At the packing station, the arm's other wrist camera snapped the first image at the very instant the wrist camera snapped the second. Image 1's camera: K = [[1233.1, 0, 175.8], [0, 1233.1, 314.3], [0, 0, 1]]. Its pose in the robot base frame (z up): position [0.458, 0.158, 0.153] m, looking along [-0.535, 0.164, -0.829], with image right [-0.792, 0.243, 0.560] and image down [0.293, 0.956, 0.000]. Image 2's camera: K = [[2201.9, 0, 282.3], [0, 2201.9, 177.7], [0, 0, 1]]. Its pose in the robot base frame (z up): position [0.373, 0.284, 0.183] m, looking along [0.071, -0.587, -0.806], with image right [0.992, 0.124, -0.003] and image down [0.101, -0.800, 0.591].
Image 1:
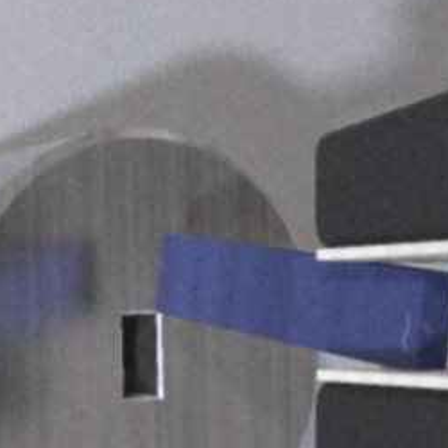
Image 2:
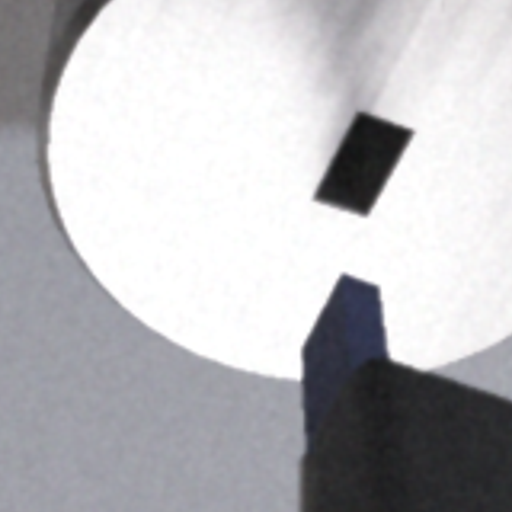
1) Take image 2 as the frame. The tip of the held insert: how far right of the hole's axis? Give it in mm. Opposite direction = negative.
-2

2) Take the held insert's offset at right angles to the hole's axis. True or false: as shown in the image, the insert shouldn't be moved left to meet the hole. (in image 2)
True

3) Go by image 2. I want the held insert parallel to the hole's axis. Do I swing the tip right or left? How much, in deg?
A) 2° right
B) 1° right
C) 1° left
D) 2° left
A

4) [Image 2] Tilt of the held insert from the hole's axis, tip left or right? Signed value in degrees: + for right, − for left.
-2

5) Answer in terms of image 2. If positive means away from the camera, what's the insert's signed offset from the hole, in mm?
+8 mm

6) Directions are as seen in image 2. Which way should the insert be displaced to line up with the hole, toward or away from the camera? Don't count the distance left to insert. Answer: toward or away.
toward

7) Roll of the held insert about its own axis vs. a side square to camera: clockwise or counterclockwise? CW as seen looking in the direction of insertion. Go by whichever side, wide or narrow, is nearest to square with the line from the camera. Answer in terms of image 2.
Clockwise

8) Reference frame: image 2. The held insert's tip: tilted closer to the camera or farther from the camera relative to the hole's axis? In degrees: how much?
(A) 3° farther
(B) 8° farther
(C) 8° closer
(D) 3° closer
B
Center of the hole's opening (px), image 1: (141, 355)
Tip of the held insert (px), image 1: (171, 273)
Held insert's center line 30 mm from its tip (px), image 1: (382, 313)
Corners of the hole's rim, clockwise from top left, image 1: (122, 314), (158, 313), (160, 396), (124, 399)
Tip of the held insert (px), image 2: (339, 316)
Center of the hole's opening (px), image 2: (362, 165)
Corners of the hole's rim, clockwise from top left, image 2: (359, 113), (412, 132), (366, 216), (314, 198)
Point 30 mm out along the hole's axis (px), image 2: (374, 421)
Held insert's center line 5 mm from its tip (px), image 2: (343, 351)
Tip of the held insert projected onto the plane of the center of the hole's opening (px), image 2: (338, 250)
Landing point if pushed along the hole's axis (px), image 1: (127, 275)

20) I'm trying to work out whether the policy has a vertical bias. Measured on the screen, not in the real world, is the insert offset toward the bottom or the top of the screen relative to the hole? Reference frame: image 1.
Top
